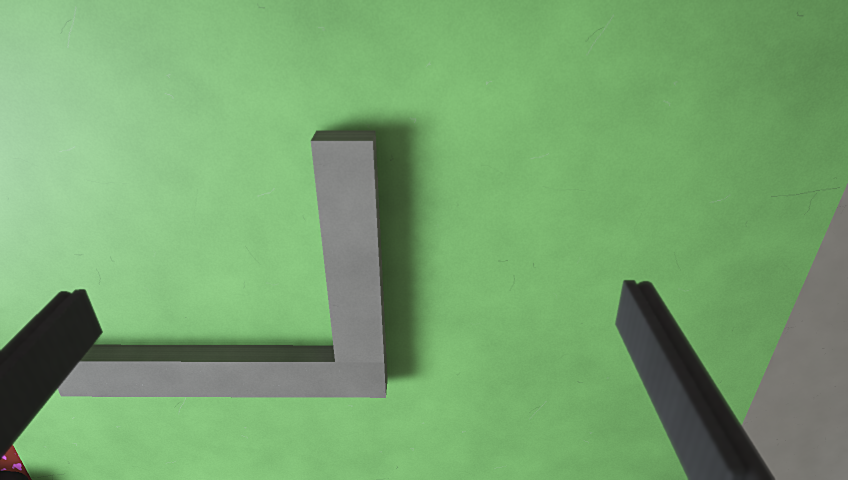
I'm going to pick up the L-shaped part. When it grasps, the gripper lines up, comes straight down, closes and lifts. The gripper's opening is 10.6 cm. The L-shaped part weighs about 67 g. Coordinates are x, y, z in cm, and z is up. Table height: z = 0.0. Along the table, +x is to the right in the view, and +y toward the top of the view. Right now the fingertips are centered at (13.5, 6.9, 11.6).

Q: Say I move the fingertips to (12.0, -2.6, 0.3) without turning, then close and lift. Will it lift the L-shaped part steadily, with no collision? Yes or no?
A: Yes
